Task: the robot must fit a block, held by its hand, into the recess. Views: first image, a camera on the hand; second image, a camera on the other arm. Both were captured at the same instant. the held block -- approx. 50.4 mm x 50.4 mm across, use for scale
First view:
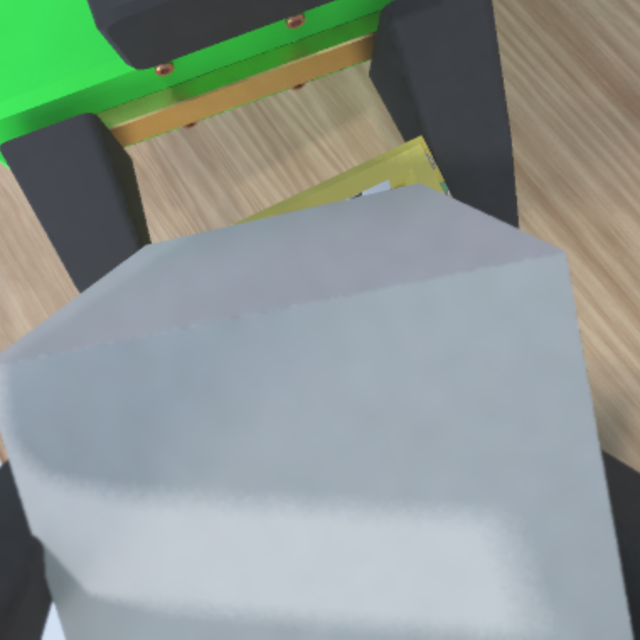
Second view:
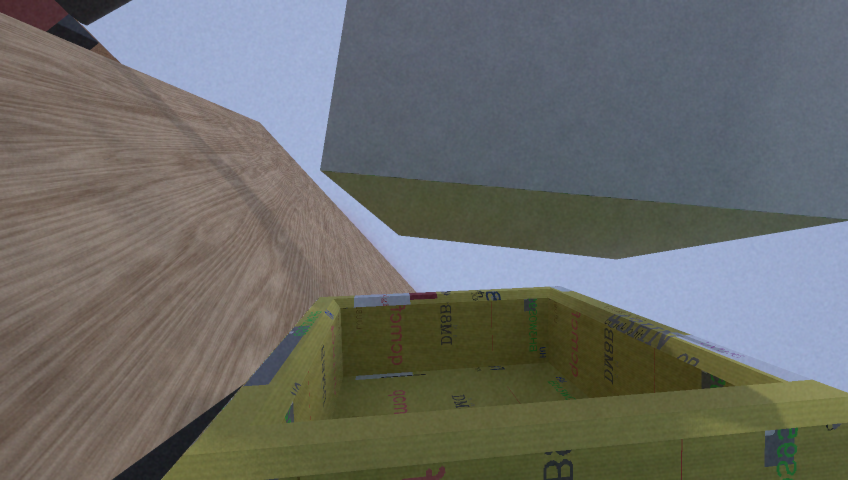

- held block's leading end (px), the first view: [308, 345]
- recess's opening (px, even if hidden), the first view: [345, 351]
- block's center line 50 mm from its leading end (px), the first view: [311, 506]
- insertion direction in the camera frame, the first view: [0.06, 0.03, 1.00]
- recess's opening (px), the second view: [472, 324]
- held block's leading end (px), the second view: [522, 231]
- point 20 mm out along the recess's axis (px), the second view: [470, 217]
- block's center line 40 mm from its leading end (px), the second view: [543, 10]
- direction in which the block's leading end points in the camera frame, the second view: [-0.12, 0.99, -0.11]
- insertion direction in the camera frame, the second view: [0.02, 1.00, 0.05]
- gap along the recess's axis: 17 mm
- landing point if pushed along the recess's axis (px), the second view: [523, 334]
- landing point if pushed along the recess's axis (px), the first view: [300, 333]

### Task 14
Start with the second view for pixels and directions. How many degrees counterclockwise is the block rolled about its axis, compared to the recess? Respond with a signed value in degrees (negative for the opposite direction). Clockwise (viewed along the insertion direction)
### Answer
-12

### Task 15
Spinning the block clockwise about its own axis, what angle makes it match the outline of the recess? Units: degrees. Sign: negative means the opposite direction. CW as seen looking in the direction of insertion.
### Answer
-12

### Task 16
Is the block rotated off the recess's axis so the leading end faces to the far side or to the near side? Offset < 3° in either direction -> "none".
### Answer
near side

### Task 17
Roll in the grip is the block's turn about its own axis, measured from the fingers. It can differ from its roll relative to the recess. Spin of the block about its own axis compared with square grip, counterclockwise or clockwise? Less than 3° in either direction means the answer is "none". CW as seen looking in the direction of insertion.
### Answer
counterclockwise

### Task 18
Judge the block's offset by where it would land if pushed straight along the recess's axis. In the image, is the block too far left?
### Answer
No

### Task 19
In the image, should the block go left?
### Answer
Yes

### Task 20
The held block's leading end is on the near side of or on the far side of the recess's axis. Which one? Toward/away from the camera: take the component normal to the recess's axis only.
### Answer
near side

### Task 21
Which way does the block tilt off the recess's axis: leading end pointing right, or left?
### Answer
left

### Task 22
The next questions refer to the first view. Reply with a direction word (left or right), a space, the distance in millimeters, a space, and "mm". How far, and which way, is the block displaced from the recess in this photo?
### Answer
left 10 mm
